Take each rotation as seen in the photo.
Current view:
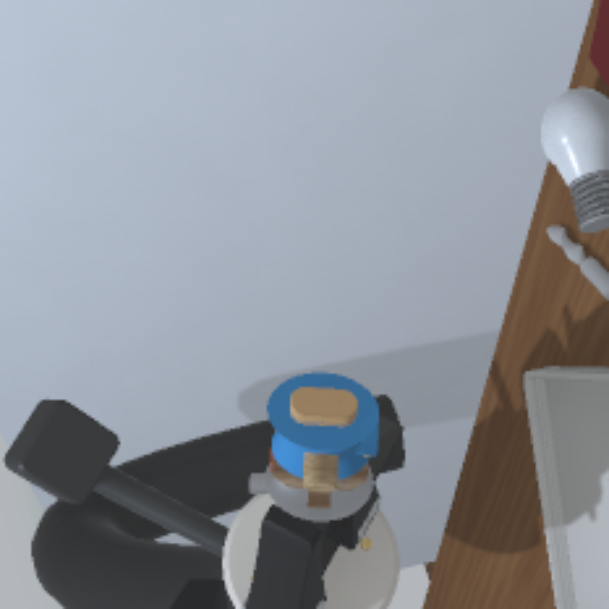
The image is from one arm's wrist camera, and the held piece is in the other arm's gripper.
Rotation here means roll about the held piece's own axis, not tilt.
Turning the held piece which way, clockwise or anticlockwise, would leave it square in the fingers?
clockwise
